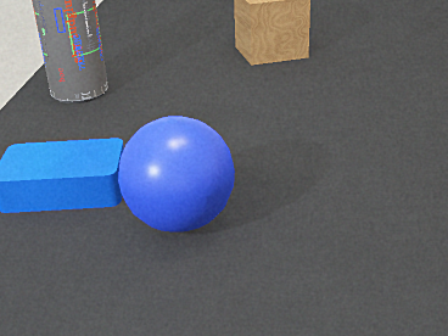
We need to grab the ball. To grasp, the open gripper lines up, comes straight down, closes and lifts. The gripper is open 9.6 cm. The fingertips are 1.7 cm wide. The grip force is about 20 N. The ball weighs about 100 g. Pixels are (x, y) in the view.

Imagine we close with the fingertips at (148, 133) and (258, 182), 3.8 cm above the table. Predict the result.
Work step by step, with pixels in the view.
Way in: clear.
The fingers overlap it by 2.8 cm from their tips.
Width at the pads: 6.3 cm
Once gripped, the pads press on it about 20° from head-on.
Weight: about 100 g
Center of mass: (176, 174), 1.9 cm horizontally from the middle of where it's gripped
The pads can hold that.
Answer: It's held firmly, and lifts cleanly.
